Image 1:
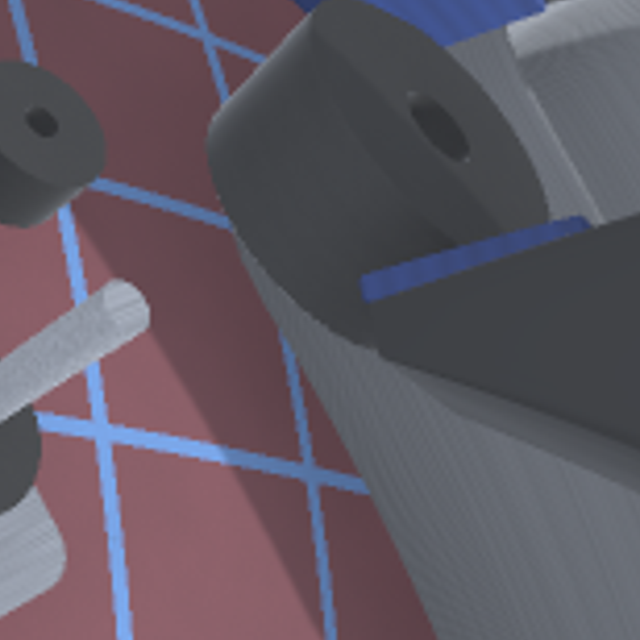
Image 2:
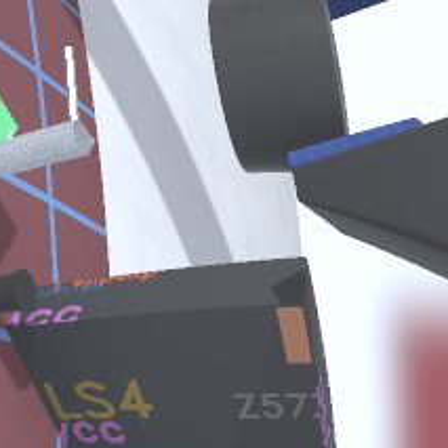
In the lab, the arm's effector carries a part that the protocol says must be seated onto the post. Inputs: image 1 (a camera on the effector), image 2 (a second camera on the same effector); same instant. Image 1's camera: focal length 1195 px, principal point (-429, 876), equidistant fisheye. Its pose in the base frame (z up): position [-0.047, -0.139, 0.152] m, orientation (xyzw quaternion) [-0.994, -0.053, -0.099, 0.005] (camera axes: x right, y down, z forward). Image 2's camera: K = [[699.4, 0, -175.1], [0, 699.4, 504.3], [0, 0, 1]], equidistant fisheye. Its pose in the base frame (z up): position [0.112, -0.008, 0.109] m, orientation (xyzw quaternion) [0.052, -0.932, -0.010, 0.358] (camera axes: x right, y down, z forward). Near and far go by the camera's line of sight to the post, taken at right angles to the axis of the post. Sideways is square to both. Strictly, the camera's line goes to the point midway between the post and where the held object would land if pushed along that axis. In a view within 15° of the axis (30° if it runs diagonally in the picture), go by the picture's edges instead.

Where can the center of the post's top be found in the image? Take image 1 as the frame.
(126, 306)
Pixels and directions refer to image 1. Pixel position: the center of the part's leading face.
(327, 220)
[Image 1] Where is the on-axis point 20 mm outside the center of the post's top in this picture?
(249, 226)
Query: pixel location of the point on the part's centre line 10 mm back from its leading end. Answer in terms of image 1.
(396, 162)
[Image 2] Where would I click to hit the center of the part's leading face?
(233, 82)
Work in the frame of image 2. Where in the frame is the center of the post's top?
(82, 137)
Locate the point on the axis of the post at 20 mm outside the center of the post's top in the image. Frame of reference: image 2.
(196, 111)
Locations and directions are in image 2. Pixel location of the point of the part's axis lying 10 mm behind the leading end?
(300, 79)
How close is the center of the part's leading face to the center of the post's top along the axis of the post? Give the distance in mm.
27 mm
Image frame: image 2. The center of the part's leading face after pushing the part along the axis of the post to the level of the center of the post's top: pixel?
(72, 120)
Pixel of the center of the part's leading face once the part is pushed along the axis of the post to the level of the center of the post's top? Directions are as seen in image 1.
(150, 328)
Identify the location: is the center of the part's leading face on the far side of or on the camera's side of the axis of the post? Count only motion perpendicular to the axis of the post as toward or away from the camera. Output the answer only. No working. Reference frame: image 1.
far side
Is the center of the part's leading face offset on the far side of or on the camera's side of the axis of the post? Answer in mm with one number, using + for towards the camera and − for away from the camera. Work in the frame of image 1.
-1
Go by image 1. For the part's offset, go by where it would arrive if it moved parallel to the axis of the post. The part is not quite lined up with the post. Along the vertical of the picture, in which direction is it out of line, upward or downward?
Downward
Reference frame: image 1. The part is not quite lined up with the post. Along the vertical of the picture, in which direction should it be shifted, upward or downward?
Upward
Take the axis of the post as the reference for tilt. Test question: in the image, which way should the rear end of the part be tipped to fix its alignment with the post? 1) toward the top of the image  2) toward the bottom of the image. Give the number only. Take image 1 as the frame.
2
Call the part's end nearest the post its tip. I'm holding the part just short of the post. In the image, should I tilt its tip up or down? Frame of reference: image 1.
Up
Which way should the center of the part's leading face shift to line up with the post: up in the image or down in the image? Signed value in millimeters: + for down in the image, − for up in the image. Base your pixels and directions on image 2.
3
